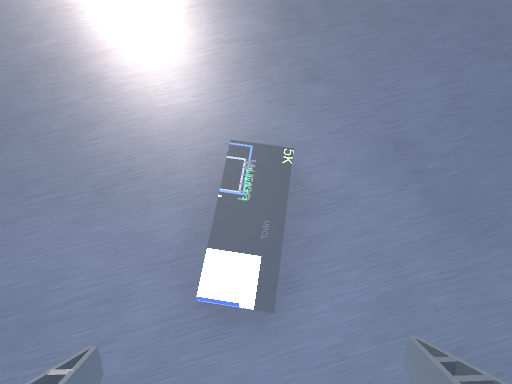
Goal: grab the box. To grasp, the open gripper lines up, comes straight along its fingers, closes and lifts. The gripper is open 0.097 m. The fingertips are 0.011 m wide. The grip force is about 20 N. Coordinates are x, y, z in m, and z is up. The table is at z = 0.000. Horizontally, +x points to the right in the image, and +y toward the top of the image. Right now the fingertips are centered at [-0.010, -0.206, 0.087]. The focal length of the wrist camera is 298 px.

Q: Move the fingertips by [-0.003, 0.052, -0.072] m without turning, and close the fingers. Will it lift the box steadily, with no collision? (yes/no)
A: yes
